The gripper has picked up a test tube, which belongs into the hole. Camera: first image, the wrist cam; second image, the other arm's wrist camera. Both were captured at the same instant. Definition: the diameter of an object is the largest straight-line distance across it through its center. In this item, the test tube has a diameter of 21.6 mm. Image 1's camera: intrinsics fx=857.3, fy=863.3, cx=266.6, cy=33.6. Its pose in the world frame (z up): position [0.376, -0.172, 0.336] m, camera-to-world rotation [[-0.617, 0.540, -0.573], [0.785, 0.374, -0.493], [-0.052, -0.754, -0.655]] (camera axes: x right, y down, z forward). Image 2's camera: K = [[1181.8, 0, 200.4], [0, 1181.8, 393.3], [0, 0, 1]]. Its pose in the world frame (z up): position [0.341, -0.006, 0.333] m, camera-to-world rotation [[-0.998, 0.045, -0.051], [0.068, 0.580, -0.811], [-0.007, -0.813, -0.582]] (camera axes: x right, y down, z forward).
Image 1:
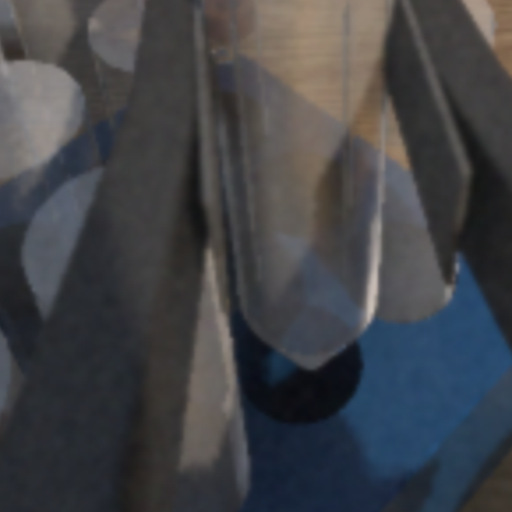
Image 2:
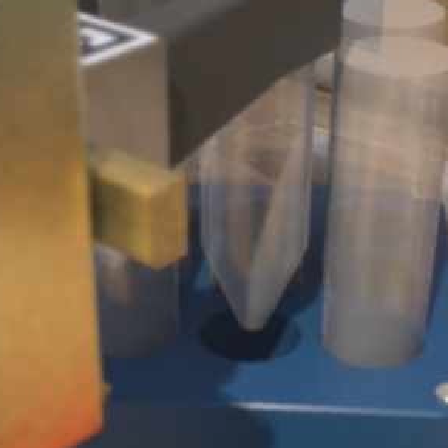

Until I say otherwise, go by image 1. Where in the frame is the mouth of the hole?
[299, 361]

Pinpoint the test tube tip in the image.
[310, 354]

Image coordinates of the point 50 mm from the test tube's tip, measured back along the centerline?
[303, 162]

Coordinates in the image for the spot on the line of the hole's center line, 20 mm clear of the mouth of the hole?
[295, 298]

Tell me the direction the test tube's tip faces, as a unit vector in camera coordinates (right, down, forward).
[0.05, 0.75, 0.65]

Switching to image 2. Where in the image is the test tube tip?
[252, 322]

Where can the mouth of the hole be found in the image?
[249, 334]

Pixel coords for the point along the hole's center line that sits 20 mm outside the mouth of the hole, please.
[251, 252]

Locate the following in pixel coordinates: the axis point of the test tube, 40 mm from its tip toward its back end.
[256, 148]

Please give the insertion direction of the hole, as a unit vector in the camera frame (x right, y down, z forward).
[0.01, 0.81, 0.58]

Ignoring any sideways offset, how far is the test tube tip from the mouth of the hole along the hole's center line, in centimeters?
0.4 cm

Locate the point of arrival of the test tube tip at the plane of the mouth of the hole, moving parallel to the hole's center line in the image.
[252, 339]

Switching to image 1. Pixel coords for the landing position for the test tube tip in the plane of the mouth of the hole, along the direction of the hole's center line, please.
[310, 366]

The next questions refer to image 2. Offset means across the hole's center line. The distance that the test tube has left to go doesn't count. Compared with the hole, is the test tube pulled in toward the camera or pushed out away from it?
Pulled in

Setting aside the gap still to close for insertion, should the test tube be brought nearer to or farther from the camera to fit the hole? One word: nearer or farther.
farther

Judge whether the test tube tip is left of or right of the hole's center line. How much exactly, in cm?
right, 0.1 cm

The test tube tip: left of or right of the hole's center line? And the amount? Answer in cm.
right, 0.1 cm

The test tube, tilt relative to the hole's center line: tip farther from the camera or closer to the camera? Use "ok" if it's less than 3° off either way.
ok
